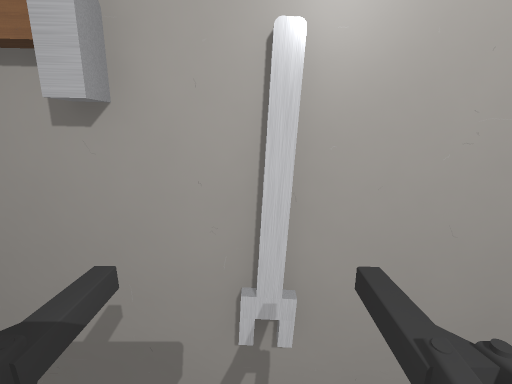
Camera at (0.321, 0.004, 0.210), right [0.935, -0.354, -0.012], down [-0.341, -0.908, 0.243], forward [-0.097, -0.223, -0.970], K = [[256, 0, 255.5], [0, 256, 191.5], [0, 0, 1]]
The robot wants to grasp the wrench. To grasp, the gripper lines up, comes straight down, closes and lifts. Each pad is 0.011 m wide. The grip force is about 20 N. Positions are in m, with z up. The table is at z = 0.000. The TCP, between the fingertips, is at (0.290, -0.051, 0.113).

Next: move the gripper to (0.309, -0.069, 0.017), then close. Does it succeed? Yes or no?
No
